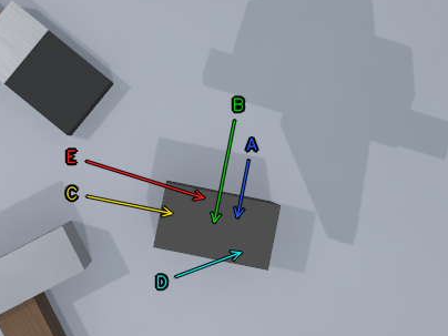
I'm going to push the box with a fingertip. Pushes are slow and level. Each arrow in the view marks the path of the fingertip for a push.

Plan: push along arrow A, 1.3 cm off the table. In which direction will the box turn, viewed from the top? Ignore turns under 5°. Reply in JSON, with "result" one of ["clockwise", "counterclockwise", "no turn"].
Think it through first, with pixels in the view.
The push goes from (248, 160) to (237, 217).
In the view, it goes mostly down.
The center of mass is at (215, 223).
The push's line passes right of the center of mass.
Pushing down, right of the center of mass, turns it clockwise.
Answer: {"result": "clockwise"}
